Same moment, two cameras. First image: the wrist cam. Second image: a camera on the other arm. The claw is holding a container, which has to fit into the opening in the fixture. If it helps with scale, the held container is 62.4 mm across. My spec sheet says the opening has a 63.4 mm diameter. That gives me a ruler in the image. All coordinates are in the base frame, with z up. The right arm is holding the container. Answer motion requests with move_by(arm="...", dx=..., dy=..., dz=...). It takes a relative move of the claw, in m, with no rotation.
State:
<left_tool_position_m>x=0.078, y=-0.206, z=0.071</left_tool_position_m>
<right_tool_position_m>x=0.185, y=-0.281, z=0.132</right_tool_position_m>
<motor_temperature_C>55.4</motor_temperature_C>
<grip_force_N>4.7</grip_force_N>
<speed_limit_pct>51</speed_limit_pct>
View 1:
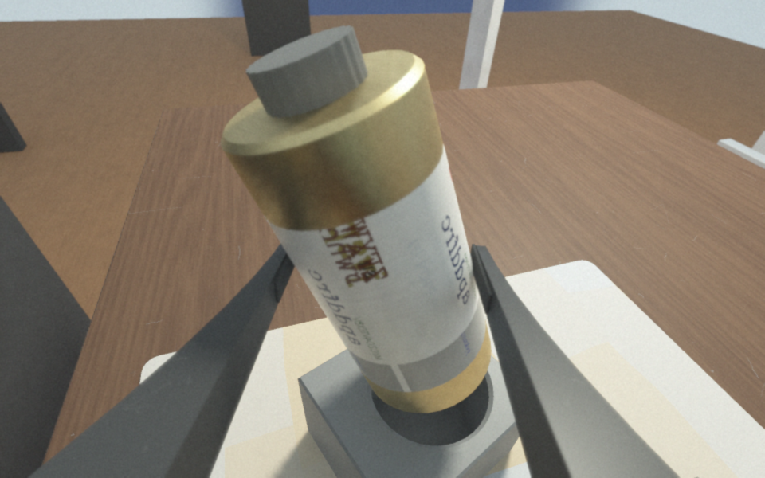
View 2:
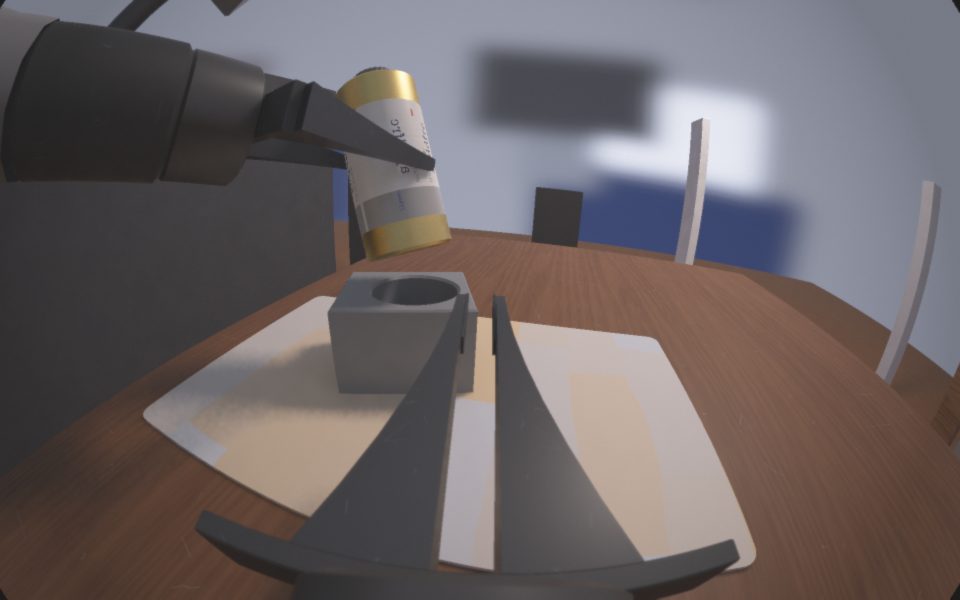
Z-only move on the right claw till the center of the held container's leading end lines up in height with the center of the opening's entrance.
move_by(arm="right", dx=0.000, dy=0.000, dz=-0.027)
